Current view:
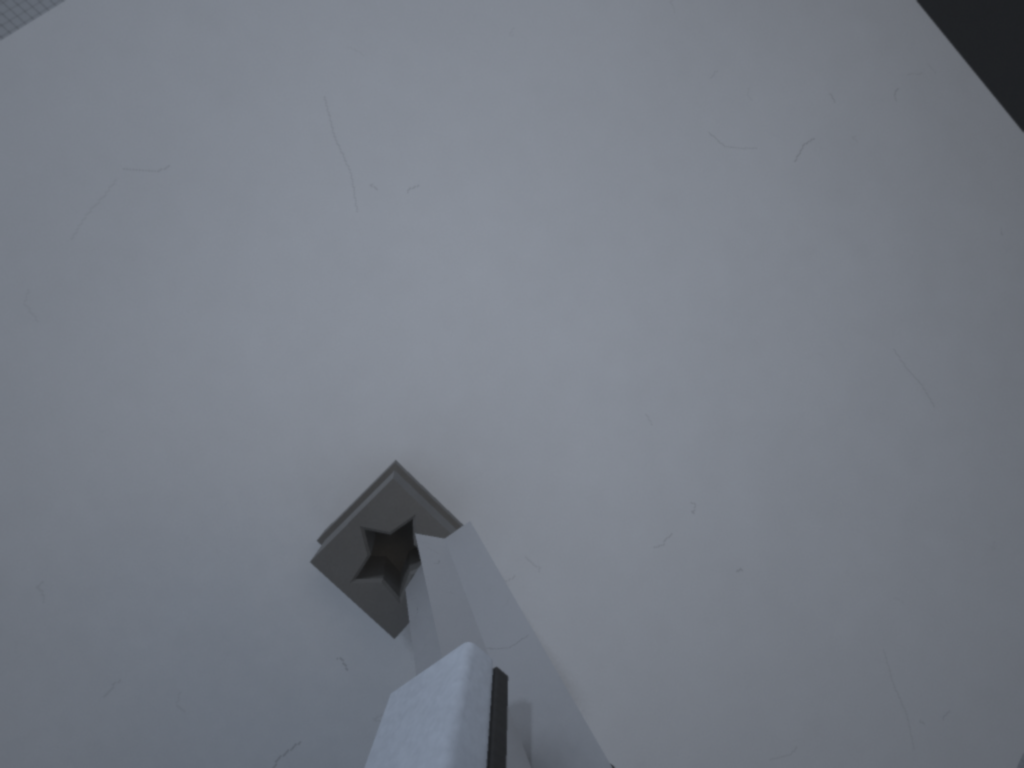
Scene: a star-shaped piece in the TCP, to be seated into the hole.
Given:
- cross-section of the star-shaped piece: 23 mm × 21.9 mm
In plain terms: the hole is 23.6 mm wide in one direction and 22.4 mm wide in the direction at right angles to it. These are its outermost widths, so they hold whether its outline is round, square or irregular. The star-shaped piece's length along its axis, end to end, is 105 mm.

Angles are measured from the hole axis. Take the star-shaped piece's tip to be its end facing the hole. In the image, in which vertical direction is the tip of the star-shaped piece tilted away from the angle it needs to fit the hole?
Up

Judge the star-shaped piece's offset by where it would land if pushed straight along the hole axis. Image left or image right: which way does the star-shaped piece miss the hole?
Image right

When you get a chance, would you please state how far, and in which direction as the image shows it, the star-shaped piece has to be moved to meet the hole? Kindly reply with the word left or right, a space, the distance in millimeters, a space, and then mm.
left 14.2 mm

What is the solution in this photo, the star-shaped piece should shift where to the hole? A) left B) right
A

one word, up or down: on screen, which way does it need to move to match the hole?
down

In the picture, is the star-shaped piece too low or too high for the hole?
It's too high in the picture.

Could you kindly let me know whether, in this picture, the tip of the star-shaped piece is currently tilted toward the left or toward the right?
The tip is tilted toward the left.

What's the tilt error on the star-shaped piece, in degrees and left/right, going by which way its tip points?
3° left
